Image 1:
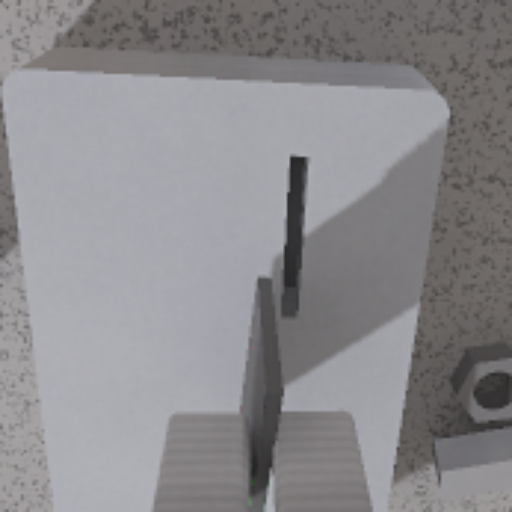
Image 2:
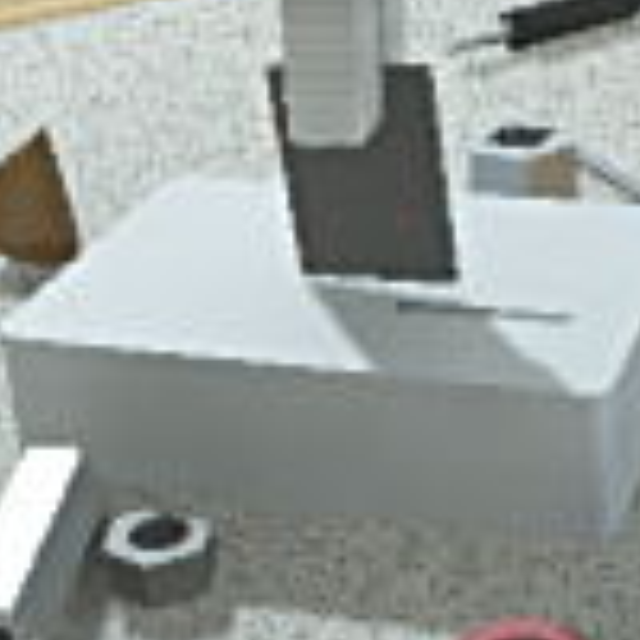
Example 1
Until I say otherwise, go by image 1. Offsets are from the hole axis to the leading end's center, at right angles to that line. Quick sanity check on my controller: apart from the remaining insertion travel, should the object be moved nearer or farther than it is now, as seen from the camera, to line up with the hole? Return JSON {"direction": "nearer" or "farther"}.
{"direction": "nearer"}
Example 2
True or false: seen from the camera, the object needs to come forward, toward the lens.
True
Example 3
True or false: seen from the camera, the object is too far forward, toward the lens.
False
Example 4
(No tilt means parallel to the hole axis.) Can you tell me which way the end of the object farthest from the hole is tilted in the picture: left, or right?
Right
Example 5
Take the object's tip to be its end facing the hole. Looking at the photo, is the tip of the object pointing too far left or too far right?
It's pointing too far left.
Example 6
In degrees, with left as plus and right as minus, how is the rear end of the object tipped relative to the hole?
-3°
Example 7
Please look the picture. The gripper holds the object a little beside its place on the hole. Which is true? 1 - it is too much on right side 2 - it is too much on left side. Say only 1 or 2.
2
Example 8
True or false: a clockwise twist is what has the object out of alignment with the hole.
True
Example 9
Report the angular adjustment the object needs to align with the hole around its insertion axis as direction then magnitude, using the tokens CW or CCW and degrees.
CCW 5
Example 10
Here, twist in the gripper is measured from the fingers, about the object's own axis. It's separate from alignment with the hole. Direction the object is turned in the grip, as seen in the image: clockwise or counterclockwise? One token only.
clockwise
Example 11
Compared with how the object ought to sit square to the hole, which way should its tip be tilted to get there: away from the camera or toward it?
Away from the camera
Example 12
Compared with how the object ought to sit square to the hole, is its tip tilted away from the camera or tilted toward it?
Toward it
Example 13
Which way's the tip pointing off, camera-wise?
Toward the camera.
